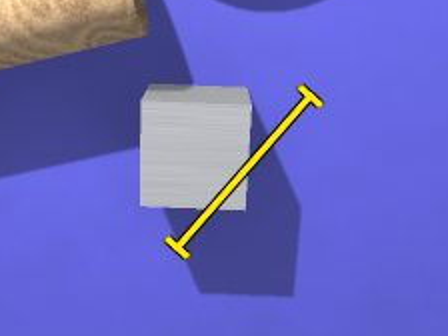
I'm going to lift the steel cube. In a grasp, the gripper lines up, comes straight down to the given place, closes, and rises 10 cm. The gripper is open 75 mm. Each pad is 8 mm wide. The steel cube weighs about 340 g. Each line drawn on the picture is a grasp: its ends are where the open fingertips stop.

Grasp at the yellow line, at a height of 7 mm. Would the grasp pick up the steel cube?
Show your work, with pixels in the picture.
Open fingertips: (177, 247) and (310, 96)
Way in: clear.
The fingers overlap it by 28 mm from their tips.
They meet a corner or a slope.
That's too steep for friction to hold.
Answer: No.
